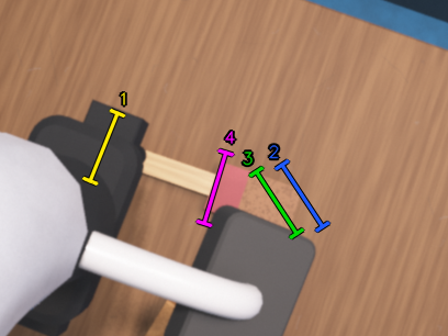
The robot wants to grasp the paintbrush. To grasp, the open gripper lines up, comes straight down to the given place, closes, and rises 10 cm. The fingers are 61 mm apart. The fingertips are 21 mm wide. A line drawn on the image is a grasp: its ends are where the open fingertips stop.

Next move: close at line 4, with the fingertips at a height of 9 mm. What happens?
It's held firmly, and lifts cleanly.
